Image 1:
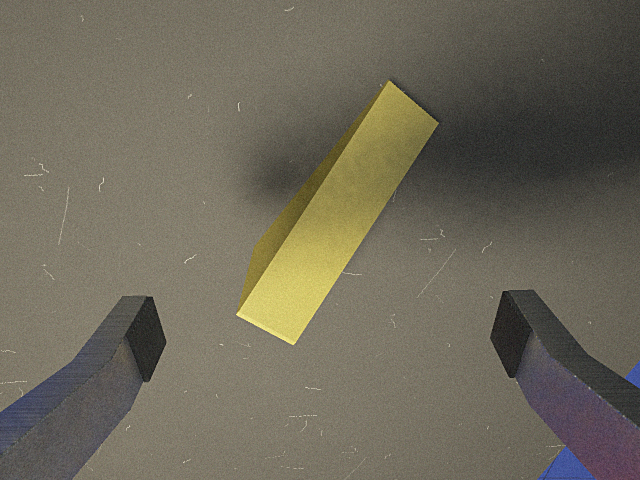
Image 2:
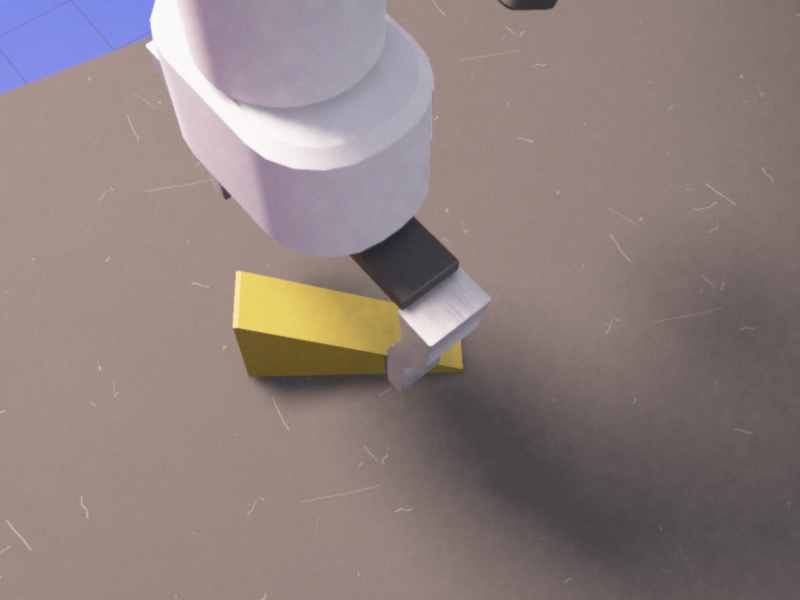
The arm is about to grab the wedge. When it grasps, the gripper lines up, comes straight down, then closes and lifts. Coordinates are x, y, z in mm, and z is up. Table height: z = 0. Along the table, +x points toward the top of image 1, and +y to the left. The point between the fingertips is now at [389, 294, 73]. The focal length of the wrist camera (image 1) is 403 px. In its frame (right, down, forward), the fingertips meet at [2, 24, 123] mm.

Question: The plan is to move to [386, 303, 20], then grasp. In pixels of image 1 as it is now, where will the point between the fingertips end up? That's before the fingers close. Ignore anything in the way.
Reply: [305, 235]

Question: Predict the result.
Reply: It's held firmly, and lifts cleanly.

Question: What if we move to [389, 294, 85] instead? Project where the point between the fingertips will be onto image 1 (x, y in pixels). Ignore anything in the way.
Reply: [327, 348]

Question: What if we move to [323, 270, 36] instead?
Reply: [377, 368]

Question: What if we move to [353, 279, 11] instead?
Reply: [357, 285]
